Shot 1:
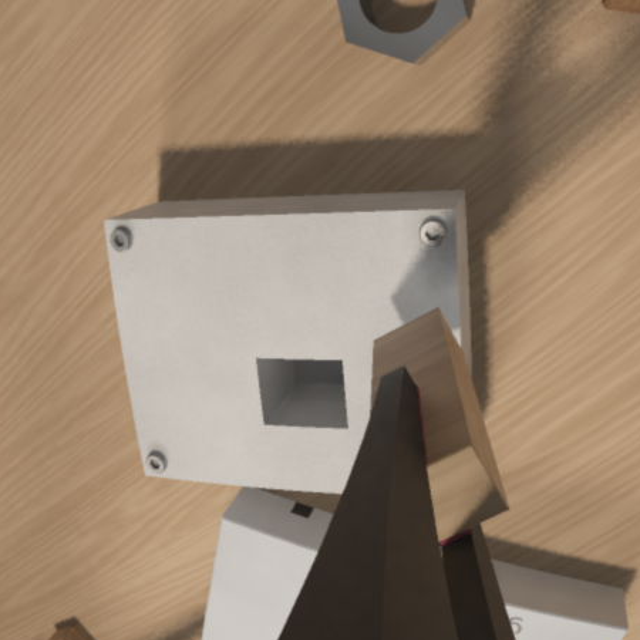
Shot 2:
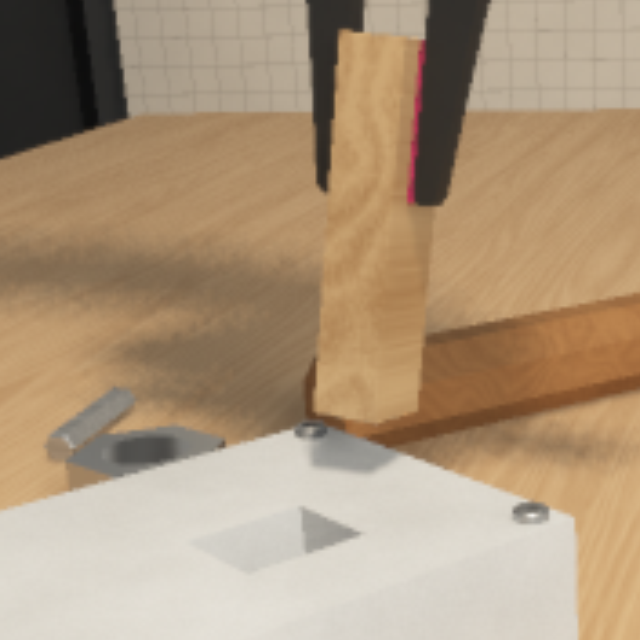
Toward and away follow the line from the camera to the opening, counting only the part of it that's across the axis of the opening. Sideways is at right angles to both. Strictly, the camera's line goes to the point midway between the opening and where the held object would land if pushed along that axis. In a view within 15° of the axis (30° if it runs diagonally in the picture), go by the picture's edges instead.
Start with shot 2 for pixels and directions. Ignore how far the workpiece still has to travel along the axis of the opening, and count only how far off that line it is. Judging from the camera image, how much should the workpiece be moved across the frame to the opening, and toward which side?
18.3 mm toward the left
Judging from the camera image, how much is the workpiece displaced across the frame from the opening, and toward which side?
18.3 mm toward the right
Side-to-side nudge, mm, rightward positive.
-18.3 mm
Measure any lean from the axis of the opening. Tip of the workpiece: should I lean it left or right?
Right.
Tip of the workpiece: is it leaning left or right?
Left.
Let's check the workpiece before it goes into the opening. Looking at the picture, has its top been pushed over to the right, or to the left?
Right
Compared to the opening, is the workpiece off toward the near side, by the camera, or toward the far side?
Toward the far side, 33.2 mm.
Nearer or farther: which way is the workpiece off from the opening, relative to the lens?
Farther
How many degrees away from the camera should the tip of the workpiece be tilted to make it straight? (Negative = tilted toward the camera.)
6°
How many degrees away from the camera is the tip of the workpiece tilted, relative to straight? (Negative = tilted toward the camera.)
-6°
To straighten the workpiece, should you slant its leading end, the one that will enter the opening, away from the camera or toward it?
away
